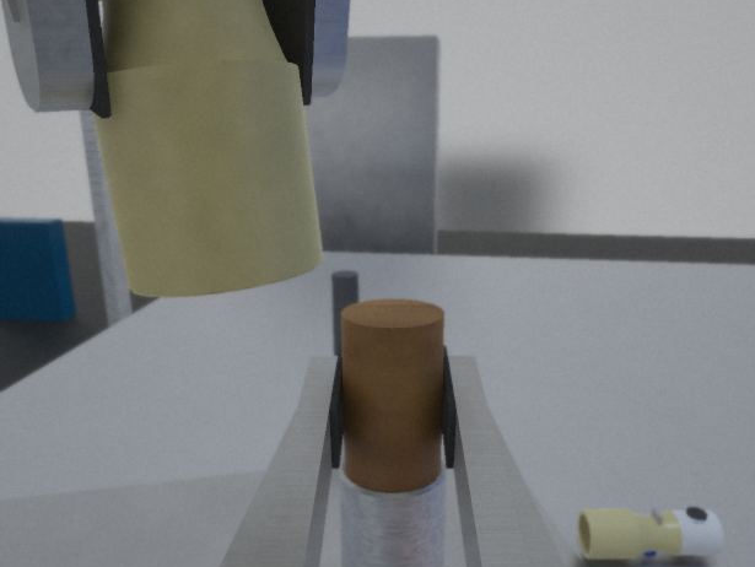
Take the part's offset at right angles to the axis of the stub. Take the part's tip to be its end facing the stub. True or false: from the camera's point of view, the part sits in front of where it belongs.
True
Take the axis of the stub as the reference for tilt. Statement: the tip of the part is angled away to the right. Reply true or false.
true
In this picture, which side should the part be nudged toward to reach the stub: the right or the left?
It should be nudged toward the right.
